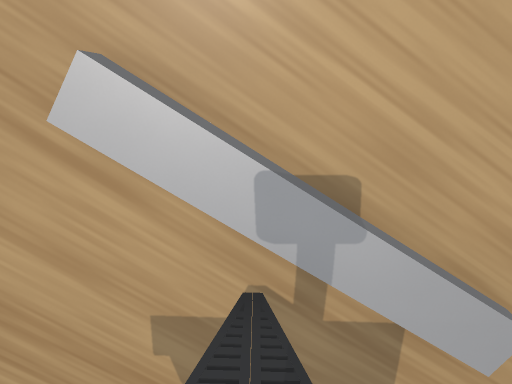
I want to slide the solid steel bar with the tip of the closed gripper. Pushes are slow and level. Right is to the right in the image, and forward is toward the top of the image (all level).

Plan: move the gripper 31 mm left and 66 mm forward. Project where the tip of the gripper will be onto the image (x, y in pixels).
(168, 145)

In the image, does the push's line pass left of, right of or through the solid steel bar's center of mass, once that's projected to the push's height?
Left of it

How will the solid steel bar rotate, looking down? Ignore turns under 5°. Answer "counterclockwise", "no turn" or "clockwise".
clockwise
